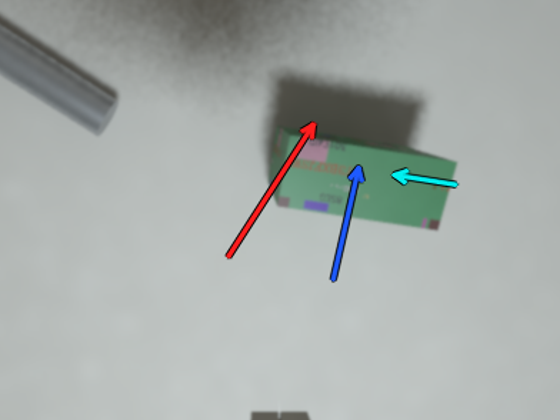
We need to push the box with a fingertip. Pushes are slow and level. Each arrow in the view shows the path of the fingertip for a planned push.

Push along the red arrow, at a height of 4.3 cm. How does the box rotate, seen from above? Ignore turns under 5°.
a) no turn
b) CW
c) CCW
b
